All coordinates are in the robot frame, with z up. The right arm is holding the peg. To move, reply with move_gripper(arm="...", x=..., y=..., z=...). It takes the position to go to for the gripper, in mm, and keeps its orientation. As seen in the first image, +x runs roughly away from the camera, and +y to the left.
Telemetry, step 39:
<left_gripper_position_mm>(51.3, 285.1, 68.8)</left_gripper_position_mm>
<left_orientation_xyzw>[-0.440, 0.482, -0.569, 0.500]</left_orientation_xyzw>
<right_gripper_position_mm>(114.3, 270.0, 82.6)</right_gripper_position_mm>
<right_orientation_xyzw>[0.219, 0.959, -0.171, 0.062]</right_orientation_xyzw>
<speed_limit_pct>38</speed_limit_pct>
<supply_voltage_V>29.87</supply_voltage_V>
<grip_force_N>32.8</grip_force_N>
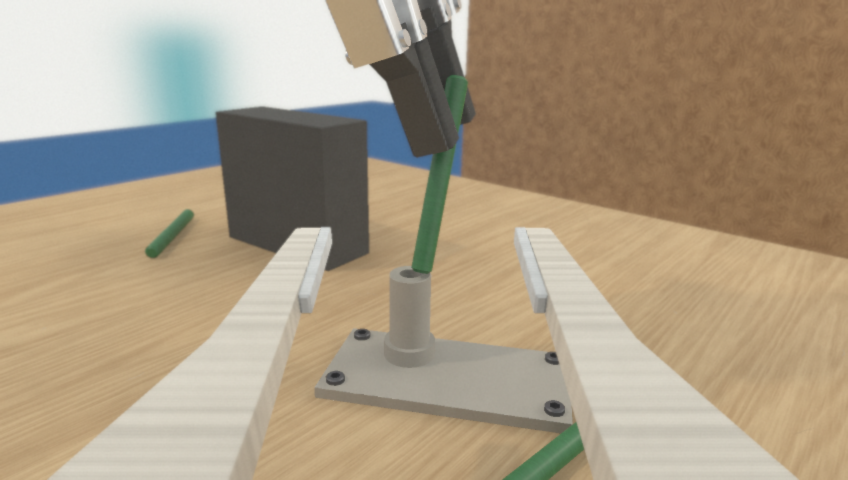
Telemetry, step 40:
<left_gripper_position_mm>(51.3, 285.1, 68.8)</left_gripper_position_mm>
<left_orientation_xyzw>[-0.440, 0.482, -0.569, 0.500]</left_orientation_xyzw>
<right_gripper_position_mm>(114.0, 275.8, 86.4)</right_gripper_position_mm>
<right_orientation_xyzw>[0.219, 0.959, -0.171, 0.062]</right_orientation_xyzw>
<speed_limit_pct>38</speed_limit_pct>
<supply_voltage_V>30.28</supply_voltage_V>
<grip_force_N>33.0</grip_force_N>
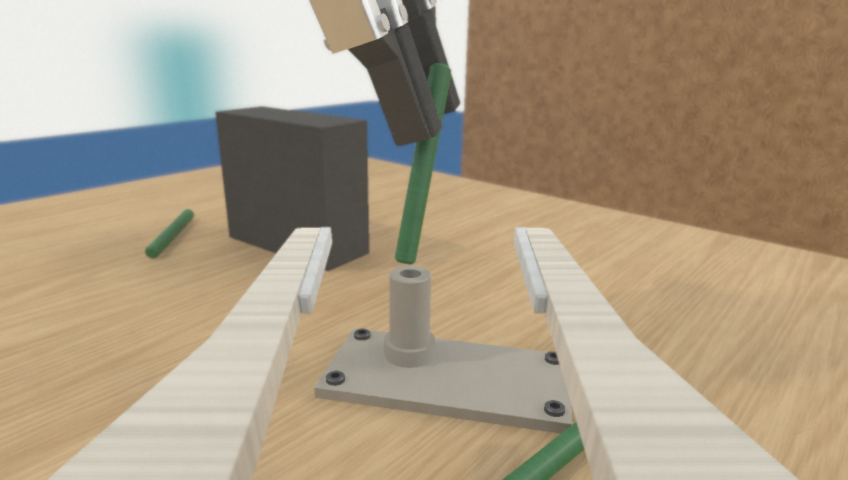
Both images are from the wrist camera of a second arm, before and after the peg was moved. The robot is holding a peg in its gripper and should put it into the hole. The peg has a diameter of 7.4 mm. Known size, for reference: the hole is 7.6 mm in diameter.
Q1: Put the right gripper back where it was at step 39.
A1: move_gripper(arm="right", x=114.3, y=270.0, z=82.6)

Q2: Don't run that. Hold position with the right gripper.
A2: move_gripper(arm="right", x=114.0, y=275.8, z=86.4)
